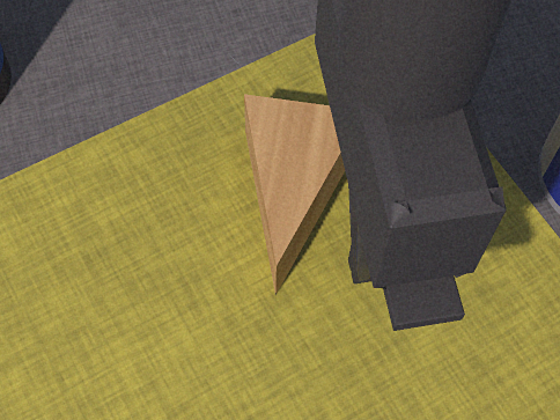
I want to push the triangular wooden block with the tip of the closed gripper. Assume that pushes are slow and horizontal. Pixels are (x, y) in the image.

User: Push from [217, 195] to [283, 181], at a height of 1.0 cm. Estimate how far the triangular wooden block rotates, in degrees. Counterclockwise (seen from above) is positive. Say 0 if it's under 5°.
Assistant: 0
